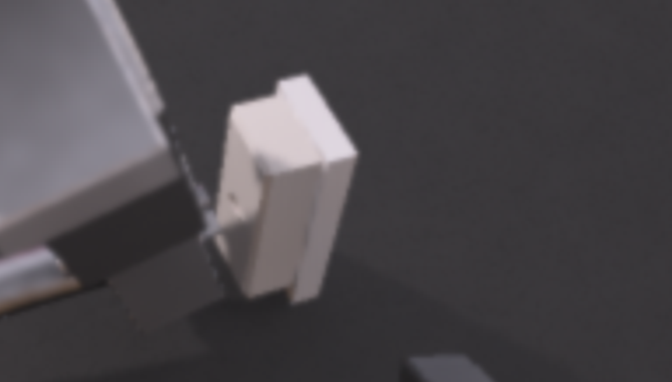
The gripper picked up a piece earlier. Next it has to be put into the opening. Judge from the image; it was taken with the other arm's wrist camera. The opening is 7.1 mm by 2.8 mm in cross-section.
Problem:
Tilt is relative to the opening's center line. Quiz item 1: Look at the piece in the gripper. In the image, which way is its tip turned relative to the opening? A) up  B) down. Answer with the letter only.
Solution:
A

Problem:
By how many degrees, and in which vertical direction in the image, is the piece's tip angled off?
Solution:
2° up

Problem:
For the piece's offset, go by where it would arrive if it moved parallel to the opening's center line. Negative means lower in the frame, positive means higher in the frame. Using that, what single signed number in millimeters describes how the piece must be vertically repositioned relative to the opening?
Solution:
+1.8 mm

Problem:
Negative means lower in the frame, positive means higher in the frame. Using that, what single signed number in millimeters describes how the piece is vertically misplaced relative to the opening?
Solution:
-1.8 mm

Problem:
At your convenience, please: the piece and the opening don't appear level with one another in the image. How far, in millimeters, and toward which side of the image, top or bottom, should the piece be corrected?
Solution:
Toward the top, 1.8 mm
